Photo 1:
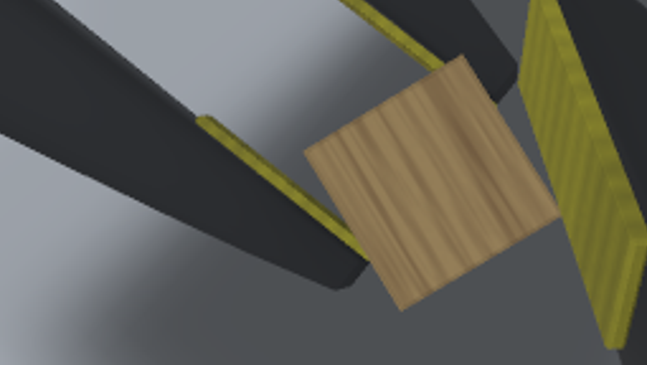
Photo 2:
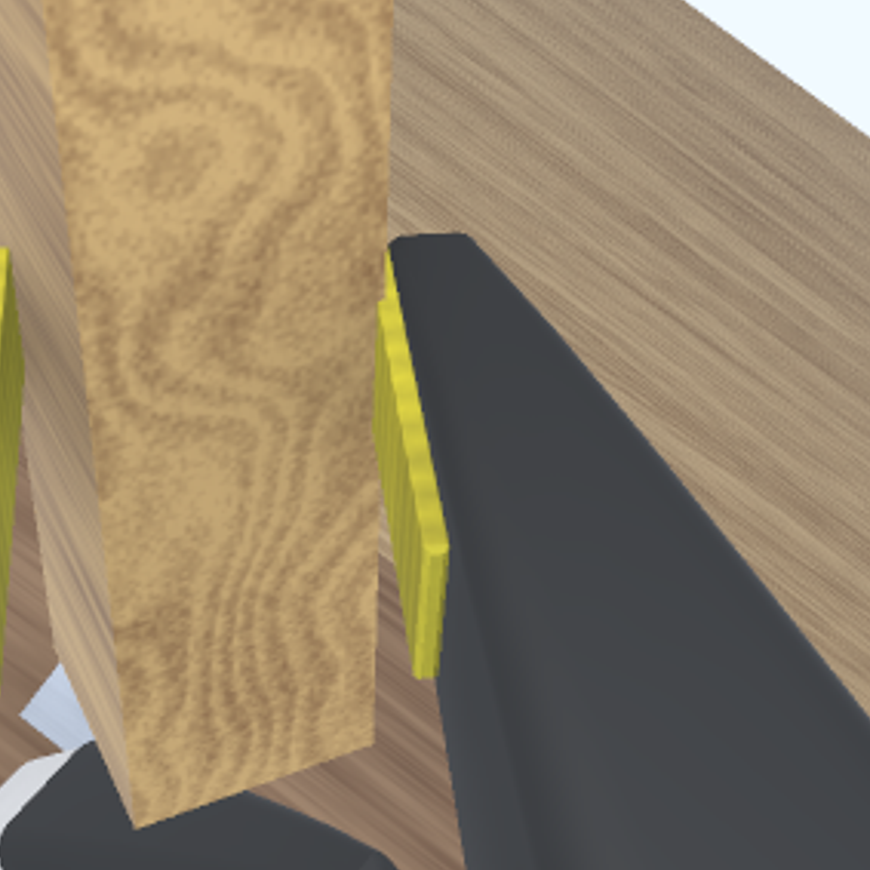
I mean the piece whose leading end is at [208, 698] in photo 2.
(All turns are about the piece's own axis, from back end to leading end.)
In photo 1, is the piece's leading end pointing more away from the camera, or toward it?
toward
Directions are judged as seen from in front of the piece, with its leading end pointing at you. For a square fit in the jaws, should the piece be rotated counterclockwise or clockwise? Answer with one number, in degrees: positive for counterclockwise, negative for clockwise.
20
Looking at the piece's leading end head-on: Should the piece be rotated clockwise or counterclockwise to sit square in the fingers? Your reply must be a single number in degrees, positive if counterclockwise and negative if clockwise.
20
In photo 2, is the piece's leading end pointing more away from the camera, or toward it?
away
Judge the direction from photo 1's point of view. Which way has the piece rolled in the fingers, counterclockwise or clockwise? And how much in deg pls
clockwise, 20 deg
